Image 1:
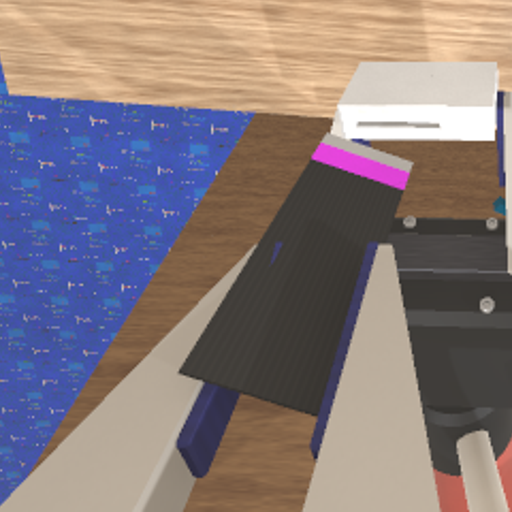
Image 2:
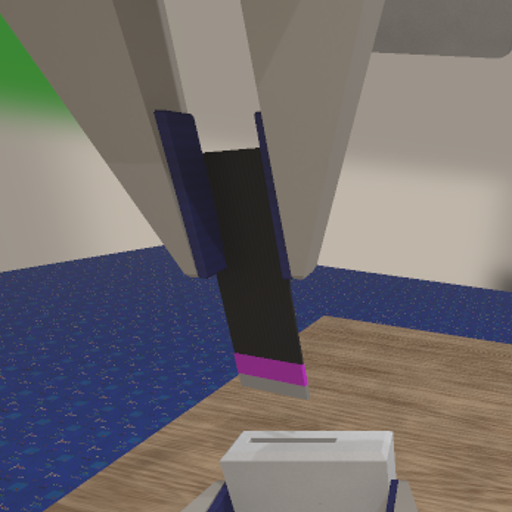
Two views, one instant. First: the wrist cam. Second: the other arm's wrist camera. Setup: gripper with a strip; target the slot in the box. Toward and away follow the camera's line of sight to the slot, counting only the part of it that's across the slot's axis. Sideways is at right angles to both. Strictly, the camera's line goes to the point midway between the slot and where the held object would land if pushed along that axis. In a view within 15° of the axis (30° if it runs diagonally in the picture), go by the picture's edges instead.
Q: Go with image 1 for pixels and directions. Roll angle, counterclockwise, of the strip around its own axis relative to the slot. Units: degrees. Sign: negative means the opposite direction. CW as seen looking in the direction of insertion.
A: -21
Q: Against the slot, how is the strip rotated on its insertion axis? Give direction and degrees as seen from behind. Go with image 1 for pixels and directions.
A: Clockwise 21°
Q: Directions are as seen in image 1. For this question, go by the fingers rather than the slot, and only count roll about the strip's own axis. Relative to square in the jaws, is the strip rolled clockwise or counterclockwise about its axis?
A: clockwise
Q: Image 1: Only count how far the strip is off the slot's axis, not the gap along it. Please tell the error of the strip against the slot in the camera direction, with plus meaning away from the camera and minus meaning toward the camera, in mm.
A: -1.3 mm
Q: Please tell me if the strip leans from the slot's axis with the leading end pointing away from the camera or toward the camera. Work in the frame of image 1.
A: away
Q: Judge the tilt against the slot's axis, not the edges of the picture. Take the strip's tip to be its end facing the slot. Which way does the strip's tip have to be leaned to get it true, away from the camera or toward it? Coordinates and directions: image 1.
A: Toward
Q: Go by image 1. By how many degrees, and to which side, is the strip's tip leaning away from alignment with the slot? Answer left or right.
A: 3 degrees, right
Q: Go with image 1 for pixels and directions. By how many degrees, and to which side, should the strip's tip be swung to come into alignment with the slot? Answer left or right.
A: 3 degrees, left
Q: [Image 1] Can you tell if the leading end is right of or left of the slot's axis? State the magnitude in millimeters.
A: left, 4.7 mm
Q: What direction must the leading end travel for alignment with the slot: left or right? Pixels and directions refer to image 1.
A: right
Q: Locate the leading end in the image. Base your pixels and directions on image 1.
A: (369, 149)
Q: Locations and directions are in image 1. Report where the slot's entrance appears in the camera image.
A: (397, 125)
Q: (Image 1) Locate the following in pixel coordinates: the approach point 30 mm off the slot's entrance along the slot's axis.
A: (368, 207)
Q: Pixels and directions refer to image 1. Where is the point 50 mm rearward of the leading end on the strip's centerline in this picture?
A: (281, 334)
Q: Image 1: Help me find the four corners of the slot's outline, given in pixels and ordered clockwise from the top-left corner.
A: (355, 122), (439, 123), (440, 128), (356, 127)
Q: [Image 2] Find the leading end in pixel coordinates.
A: (274, 391)
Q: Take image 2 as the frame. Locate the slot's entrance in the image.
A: (292, 439)
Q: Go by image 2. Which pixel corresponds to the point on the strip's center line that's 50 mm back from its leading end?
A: (235, 197)
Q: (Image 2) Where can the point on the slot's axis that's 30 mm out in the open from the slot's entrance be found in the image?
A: (273, 342)
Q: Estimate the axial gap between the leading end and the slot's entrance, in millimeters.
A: 13.7 mm
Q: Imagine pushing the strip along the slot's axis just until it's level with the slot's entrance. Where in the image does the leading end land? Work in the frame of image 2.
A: (283, 432)
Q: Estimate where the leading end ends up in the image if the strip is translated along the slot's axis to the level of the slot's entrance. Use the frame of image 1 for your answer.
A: (382, 116)
